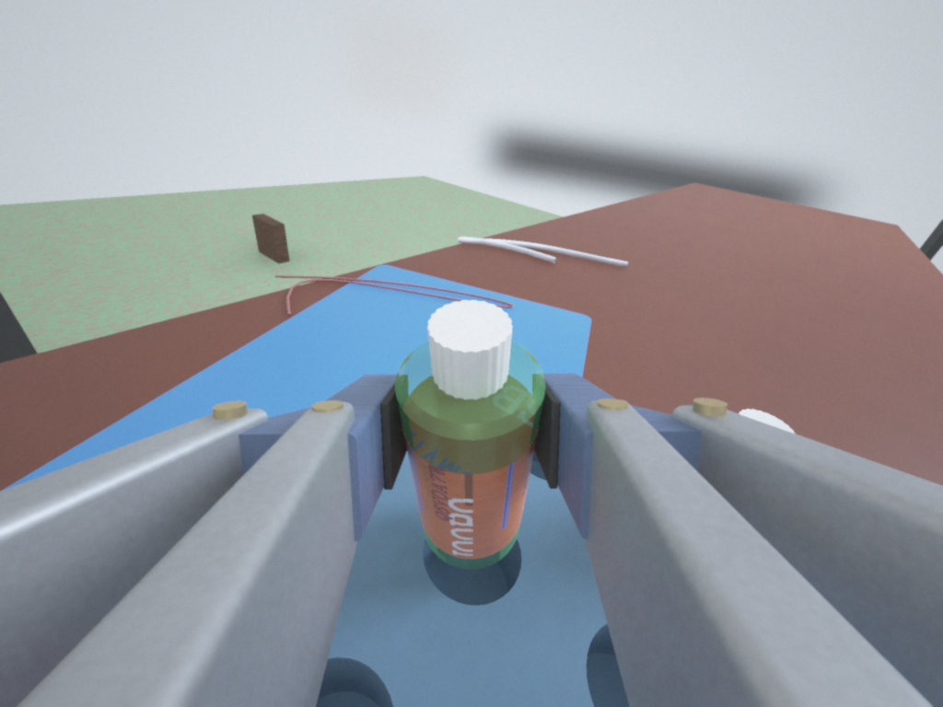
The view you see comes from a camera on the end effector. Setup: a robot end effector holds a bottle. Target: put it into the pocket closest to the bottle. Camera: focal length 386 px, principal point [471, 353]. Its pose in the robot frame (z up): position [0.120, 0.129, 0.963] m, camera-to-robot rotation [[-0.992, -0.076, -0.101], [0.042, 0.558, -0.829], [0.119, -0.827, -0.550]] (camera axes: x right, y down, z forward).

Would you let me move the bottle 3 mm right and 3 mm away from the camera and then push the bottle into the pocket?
No. That move goes the wrong way. Tilt the bottle's rear end 5° right and 10° away from the camera, pivoting on its lower end. Shift the bottle 3 mm right and 3 mm toward the camera. Then guide it straight in.
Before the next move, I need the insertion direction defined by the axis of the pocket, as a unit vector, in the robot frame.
[0.00, 0.00, -1.00]
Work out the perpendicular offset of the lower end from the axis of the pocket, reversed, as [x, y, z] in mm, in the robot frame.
[-1.7, 3.8, 0.0]
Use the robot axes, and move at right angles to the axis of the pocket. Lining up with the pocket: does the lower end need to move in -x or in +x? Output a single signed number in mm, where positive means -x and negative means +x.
+2
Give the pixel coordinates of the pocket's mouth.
[472, 551]
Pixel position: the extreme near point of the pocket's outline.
[462, 603]
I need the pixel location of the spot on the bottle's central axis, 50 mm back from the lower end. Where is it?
[470, 422]
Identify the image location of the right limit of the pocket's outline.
[521, 563]
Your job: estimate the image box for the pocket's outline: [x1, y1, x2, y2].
[423, 507, 521, 605]
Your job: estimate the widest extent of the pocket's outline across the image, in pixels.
102 px
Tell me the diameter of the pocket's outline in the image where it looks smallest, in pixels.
95 px
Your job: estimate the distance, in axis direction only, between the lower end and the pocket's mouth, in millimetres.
12 mm
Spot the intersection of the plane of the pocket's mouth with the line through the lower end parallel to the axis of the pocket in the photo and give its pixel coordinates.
[467, 539]
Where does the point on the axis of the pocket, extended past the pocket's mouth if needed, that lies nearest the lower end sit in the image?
[477, 530]
